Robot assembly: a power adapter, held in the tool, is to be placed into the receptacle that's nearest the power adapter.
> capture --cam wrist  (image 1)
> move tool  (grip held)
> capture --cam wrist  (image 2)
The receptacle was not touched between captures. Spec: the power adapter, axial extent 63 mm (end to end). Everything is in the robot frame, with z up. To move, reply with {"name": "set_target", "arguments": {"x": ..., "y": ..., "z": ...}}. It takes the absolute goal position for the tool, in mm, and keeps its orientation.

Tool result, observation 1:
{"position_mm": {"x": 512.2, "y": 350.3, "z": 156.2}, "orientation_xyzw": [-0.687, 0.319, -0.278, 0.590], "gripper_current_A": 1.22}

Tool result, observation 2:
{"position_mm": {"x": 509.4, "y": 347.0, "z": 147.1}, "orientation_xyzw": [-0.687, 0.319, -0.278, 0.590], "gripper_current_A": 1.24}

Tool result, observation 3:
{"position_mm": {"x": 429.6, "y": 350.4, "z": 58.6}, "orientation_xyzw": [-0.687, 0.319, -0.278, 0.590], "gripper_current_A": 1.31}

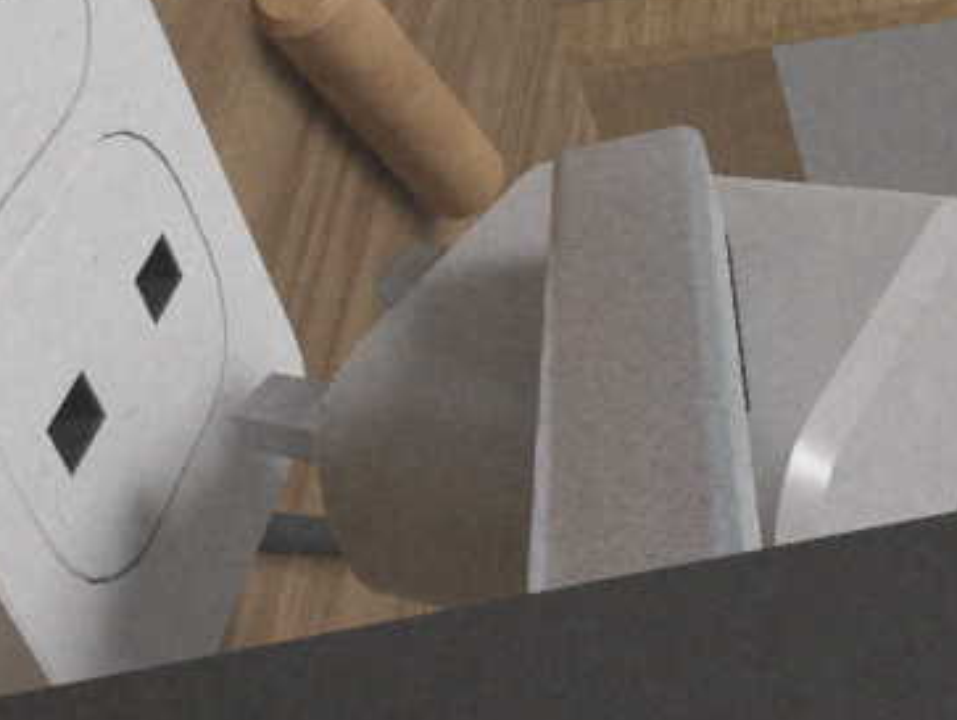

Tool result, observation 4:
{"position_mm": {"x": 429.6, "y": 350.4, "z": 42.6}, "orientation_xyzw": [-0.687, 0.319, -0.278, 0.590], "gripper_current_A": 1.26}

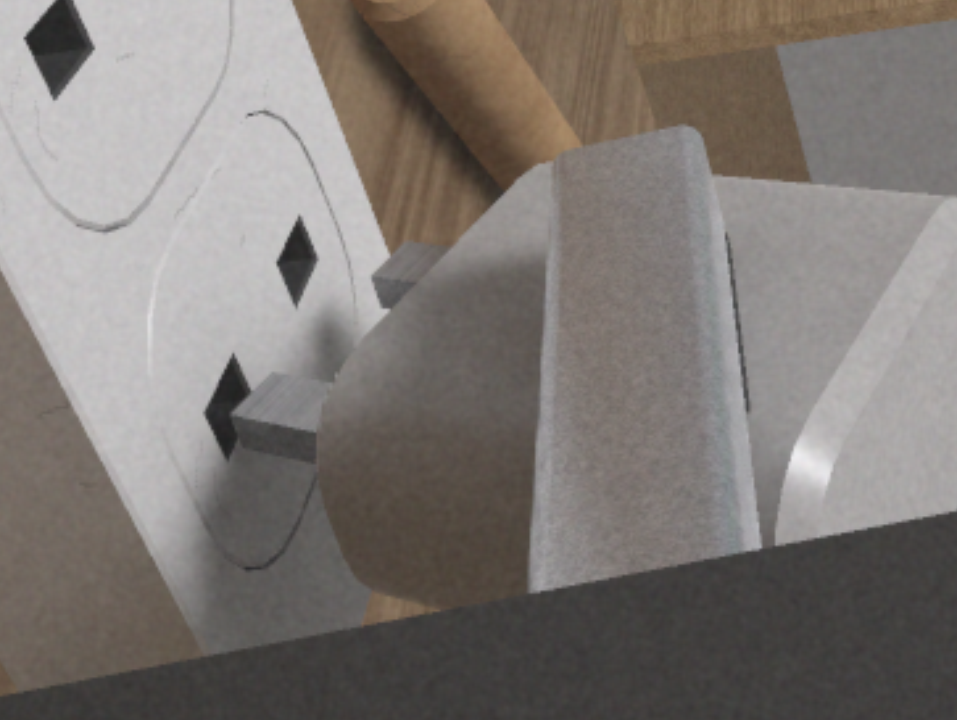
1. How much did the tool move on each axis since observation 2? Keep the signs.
{"x": -79.8, "y": 3.4, "z": -104.5}
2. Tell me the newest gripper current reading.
1.26 A
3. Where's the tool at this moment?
{"x": 429.6, "y": 350.4, "z": 42.6}
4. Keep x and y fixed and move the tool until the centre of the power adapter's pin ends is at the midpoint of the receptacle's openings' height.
{"name": "set_target", "arguments": {"x": 429.6, "y": 350.4, "z": 36.6}}
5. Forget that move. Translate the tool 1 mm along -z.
{"name": "set_target", "arguments": {"x": 429.6, "y": 350.4, "z": 41.6}}
